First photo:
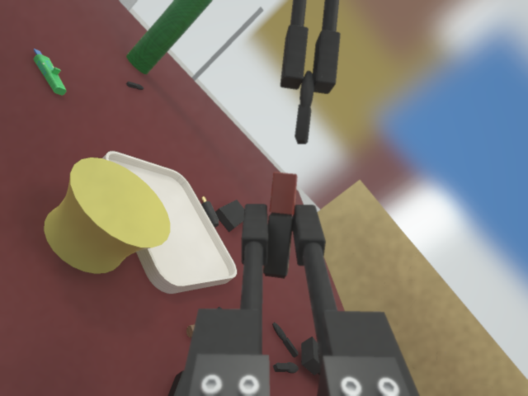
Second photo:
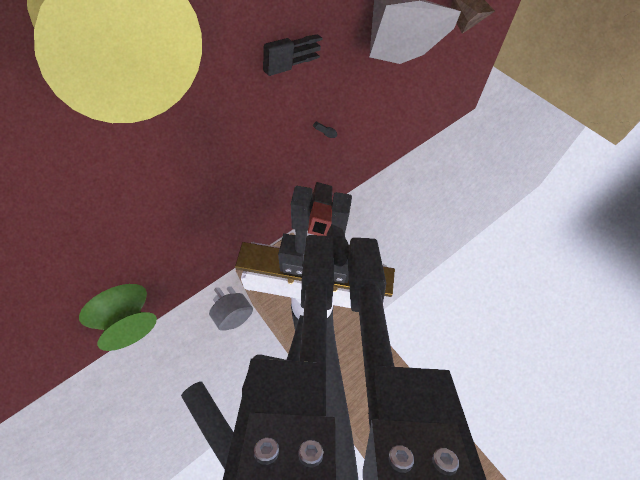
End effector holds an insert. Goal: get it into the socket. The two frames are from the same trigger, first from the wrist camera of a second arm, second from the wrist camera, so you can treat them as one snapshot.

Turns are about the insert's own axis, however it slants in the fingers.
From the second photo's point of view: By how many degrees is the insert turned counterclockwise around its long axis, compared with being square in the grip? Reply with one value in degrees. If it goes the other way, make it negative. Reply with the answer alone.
-23
